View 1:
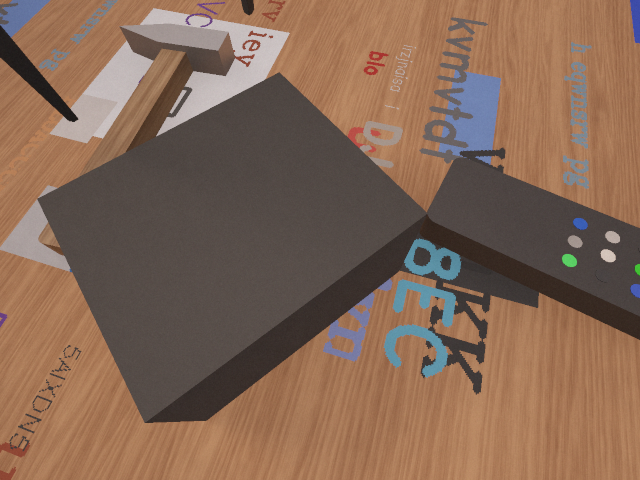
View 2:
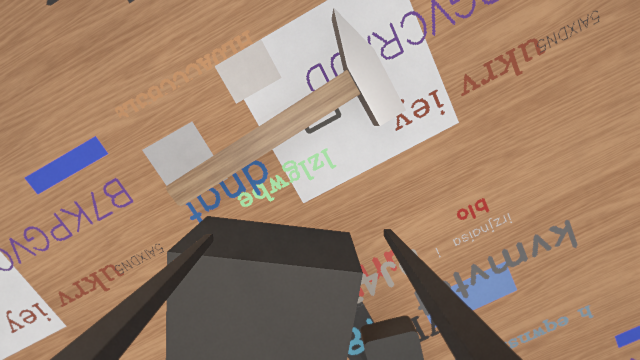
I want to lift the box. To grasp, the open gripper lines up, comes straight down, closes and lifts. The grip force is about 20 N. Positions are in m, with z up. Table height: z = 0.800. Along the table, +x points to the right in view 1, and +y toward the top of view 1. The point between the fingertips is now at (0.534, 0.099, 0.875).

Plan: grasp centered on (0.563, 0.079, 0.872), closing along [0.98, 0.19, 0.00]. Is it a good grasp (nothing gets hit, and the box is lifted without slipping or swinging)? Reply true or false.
false
